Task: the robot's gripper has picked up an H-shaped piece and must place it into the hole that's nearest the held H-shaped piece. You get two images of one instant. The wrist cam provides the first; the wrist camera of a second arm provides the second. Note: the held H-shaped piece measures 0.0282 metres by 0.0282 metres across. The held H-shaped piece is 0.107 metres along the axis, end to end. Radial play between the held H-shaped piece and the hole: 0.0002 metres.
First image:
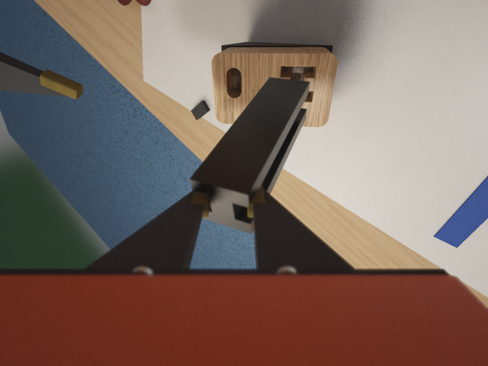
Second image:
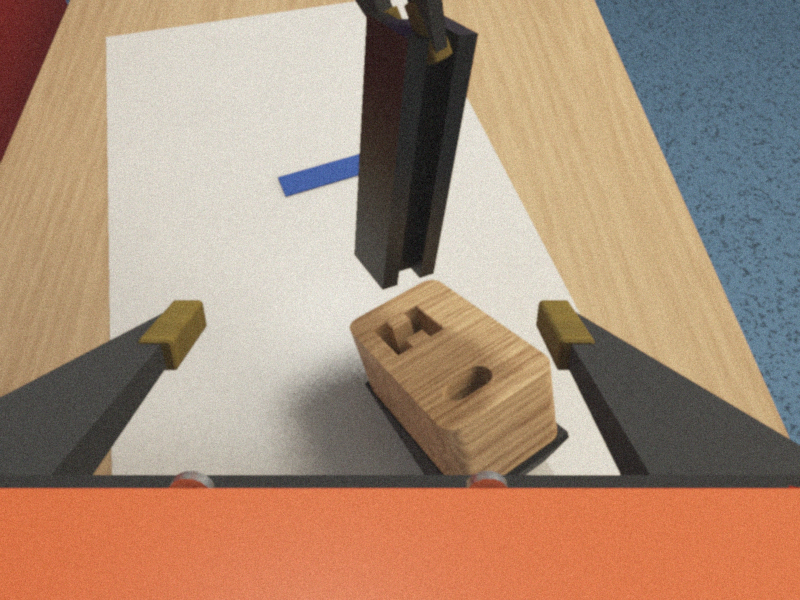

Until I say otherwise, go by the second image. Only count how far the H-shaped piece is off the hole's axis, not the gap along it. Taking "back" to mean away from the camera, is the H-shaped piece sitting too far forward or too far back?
too far forward
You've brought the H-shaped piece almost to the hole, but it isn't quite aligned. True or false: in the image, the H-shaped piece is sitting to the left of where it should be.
False
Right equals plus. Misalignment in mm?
3 mm
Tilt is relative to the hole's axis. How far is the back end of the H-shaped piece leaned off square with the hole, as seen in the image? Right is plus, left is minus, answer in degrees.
18°
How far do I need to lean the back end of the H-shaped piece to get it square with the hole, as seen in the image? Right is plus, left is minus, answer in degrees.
-18°
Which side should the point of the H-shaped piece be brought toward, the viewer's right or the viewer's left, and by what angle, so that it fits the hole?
The viewer's right, 18°
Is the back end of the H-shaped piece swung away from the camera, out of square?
No
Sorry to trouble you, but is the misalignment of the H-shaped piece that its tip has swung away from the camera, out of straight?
Yes
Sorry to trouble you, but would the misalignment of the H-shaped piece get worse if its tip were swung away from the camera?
Yes
